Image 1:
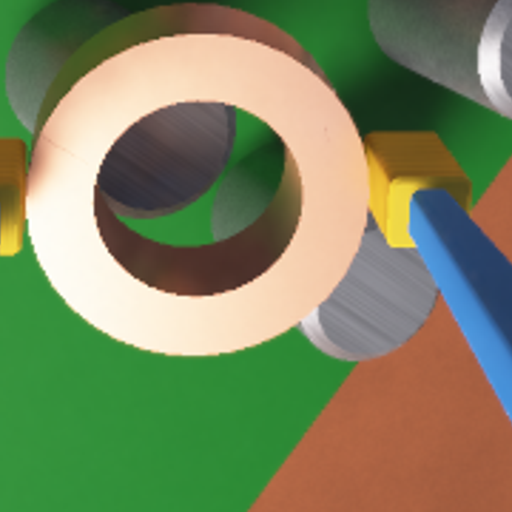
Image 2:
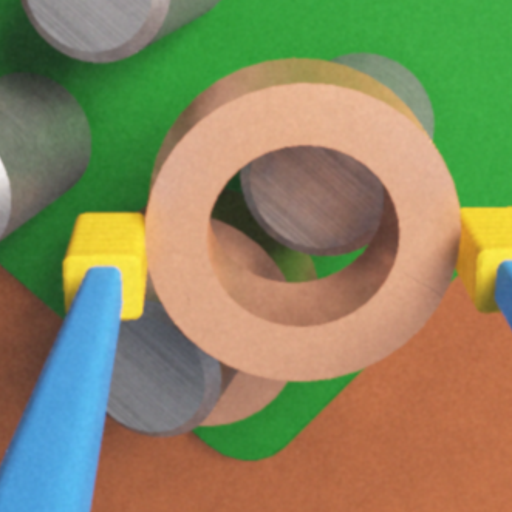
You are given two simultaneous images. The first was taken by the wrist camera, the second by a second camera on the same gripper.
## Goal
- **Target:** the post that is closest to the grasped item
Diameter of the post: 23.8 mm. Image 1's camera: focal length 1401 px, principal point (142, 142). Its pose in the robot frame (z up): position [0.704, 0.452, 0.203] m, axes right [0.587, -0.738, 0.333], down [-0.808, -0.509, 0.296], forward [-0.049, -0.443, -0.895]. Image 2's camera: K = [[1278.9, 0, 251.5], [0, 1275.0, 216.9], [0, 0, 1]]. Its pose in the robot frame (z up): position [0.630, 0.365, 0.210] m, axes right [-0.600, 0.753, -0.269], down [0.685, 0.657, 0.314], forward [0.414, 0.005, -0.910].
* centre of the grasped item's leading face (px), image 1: (189, 157)
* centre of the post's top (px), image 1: (158, 139)
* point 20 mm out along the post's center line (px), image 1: (216, 188)
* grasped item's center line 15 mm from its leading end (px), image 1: (198, 200)
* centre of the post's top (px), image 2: (316, 183)
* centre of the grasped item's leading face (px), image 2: (295, 200)
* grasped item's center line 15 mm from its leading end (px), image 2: (303, 237)
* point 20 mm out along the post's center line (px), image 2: (281, 228)
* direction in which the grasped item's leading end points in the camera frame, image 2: [-0.03, -0.32, 0.95]
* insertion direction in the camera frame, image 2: [0.27, -0.31, 0.91]
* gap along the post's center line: 8 mm
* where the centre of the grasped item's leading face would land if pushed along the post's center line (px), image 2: (309, 182)
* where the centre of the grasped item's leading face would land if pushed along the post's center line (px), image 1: (166, 137)
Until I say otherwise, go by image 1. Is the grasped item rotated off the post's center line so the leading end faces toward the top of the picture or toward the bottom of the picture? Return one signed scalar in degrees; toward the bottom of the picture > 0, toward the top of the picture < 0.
0
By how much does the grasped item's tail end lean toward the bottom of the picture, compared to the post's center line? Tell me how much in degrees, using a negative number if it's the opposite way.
0
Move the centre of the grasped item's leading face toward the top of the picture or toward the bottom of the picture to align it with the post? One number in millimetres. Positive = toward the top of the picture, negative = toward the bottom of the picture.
0
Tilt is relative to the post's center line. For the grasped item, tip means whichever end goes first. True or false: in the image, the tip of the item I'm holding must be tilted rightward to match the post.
False
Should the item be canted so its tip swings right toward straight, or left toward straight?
Left
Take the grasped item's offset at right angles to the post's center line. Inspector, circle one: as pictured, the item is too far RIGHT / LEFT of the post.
Right
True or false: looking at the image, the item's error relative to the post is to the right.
True
